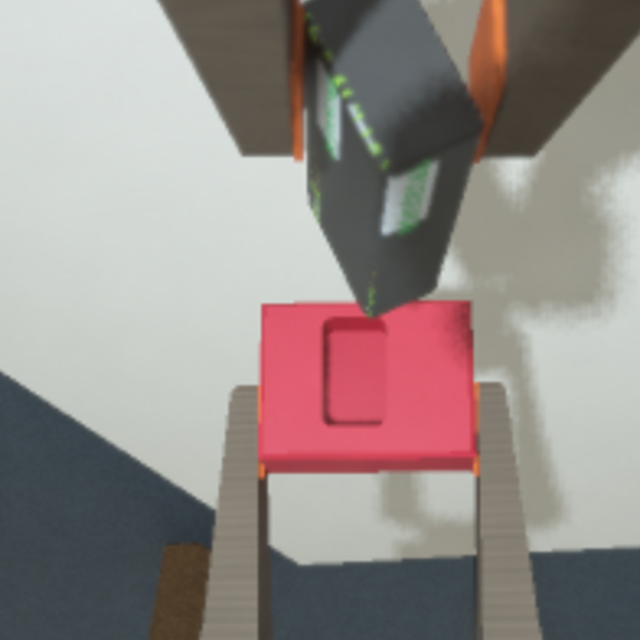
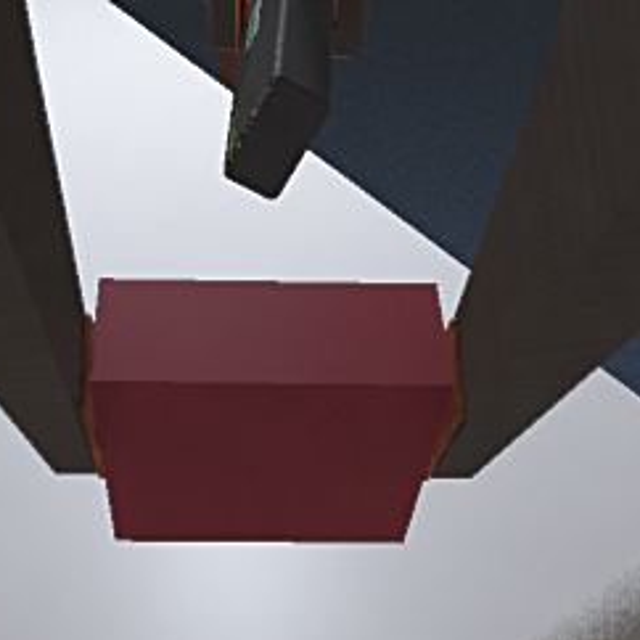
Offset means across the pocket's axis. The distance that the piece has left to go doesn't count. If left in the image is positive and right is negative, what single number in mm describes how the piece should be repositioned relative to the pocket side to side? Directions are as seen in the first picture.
+7.4 mm
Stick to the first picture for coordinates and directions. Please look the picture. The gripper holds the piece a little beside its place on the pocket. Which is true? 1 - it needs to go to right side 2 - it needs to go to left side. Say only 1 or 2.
2
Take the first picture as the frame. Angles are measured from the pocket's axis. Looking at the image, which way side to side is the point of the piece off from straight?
Left
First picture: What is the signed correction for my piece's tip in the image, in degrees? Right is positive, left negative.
5°
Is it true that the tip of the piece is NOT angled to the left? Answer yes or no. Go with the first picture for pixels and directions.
no
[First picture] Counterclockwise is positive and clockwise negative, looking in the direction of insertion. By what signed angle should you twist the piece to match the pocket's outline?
-25°
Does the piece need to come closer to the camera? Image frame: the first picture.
Yes.
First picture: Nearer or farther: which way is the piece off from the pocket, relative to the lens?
Farther
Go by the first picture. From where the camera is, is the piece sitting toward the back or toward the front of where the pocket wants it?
back
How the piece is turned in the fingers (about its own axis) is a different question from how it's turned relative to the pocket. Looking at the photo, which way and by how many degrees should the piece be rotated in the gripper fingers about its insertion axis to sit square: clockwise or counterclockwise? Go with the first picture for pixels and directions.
clockwise, 25°
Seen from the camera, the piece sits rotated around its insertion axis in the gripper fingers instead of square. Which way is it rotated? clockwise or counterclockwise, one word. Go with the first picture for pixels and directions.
counterclockwise
